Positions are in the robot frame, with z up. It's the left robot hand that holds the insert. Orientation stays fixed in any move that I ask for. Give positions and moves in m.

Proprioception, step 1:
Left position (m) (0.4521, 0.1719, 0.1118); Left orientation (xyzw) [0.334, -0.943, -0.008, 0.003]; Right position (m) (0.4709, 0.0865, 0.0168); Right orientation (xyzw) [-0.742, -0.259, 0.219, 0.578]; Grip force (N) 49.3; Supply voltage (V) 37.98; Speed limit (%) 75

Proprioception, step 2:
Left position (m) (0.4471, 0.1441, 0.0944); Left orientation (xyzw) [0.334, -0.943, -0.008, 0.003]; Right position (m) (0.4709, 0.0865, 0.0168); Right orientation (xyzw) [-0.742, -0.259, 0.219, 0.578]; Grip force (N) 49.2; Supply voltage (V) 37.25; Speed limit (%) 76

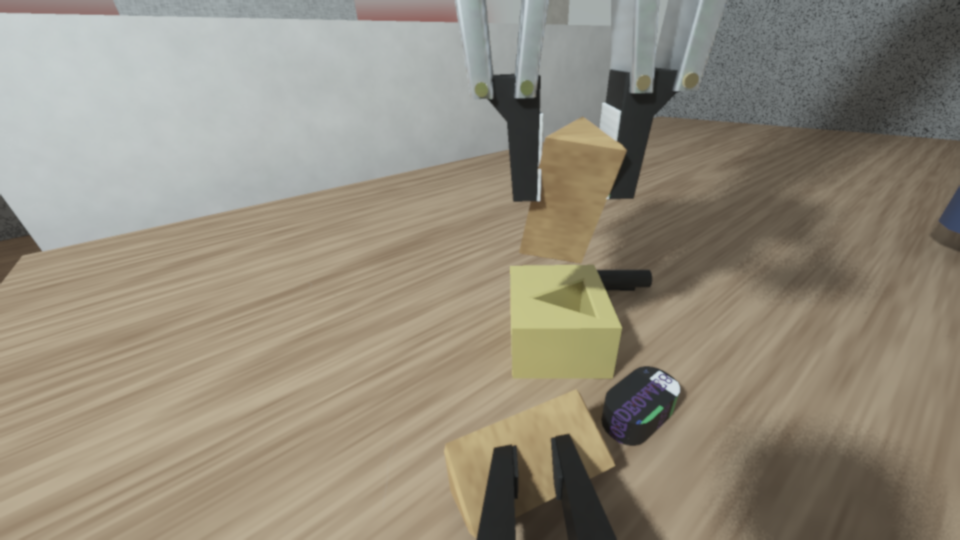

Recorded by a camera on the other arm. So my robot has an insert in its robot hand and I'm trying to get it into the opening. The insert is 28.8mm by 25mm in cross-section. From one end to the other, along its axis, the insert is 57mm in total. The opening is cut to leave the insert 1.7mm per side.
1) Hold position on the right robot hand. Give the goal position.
(0.4709, 0.0865, 0.0168)
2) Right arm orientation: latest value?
[-0.742, -0.259, 0.219, 0.578]
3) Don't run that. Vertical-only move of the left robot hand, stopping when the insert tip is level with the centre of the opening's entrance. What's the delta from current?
(0.0000, 0.0000, -0.0317)
